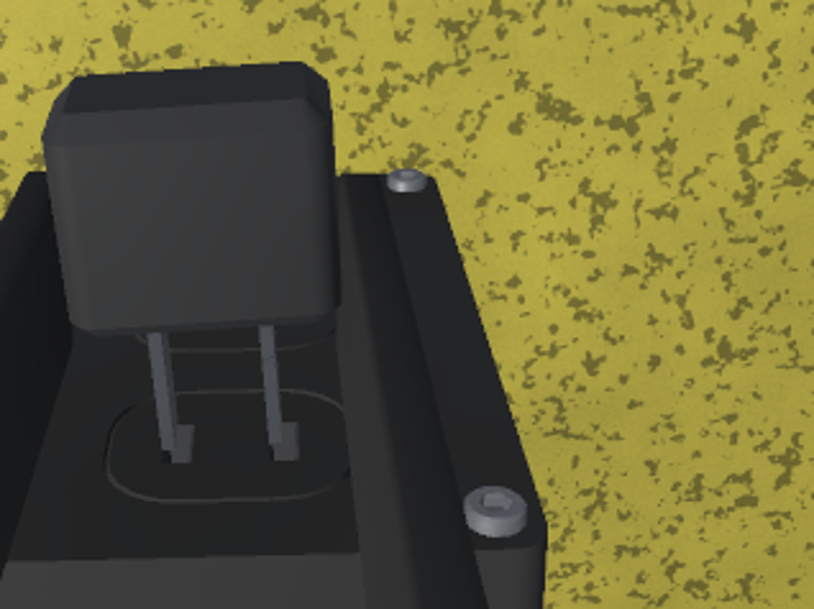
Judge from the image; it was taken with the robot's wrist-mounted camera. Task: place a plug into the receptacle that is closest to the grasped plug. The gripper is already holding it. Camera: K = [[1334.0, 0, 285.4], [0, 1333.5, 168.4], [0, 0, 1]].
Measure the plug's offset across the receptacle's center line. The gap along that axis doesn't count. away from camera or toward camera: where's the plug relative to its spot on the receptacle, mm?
away from camera, 1.0 mm
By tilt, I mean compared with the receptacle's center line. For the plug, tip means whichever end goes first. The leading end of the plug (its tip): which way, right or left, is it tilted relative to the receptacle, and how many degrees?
Right, 3°
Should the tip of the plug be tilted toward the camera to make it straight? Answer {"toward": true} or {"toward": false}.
{"toward": true}
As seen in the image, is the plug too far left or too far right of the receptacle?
Too far left
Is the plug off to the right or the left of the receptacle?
It's off to the left.
